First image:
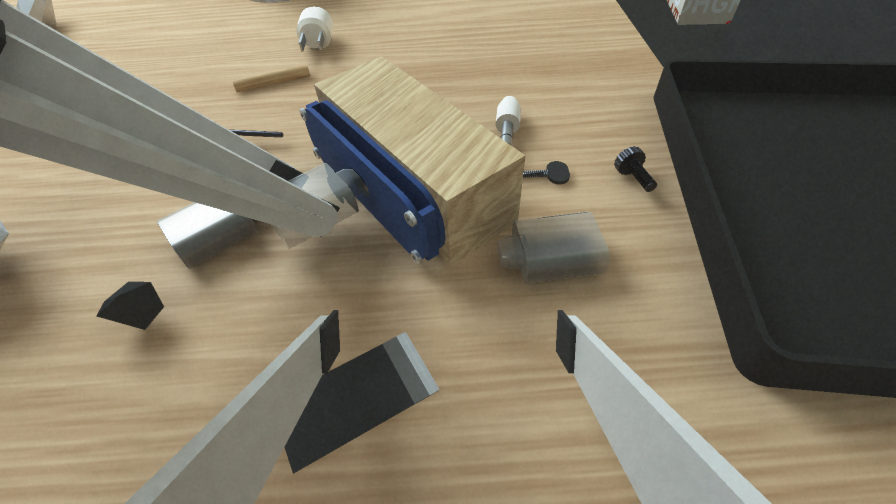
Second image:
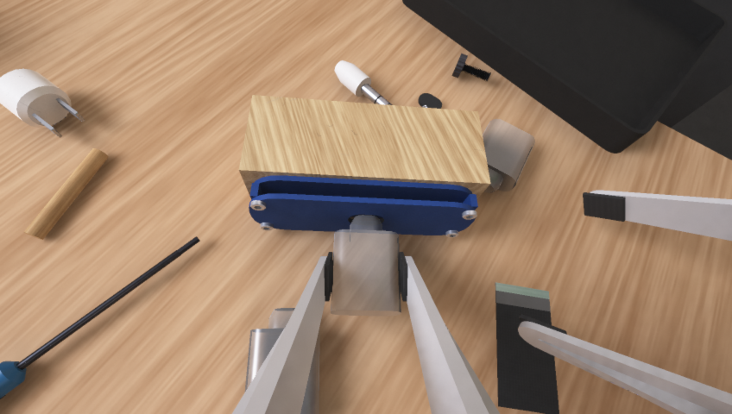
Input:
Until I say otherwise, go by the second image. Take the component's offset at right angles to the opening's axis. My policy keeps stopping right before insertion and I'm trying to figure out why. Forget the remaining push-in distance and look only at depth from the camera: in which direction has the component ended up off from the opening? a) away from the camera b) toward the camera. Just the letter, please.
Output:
b

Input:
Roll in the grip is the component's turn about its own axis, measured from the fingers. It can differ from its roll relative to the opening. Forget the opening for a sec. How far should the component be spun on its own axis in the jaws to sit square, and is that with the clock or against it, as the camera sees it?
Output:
5.8 degrees against the clock

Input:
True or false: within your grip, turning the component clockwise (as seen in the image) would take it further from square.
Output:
True

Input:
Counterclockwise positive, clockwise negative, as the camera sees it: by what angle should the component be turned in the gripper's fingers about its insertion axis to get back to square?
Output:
5.8°
